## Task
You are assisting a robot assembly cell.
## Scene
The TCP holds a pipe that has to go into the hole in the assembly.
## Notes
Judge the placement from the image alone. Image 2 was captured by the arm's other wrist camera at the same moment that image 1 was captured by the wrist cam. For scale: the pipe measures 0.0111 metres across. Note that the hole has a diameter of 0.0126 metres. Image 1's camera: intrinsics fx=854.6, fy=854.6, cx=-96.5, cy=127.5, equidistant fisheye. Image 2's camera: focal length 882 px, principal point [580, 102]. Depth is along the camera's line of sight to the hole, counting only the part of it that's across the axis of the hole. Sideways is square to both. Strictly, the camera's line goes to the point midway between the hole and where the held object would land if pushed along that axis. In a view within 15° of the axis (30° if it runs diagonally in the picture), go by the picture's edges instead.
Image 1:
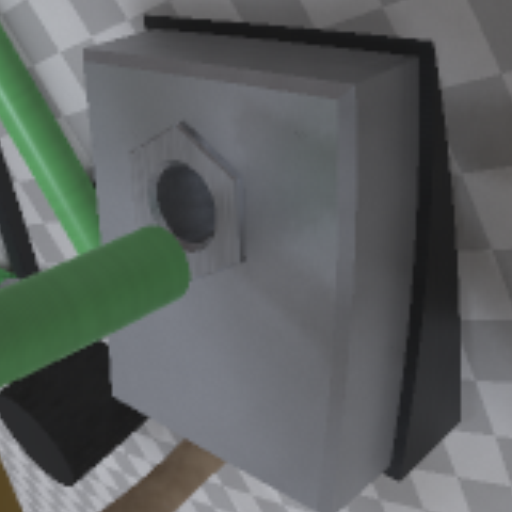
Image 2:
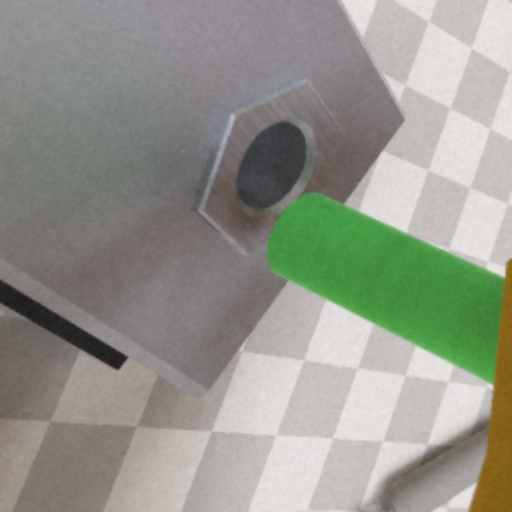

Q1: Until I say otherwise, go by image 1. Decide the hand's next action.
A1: Shift the pipe 6 mm toward the top of the picture and 5 mm further from the camera. Then push it straight in.
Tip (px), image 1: [161, 263]
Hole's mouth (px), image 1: [181, 206]
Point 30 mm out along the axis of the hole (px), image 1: [20, 275]
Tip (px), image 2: [300, 234]
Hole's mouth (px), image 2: [278, 168]
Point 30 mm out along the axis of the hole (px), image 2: [456, 247]
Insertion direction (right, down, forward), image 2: [-0.87, -0.30, 0.39]
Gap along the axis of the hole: 12 mm
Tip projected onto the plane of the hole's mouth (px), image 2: [234, 202]
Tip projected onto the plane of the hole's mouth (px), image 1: [217, 235]
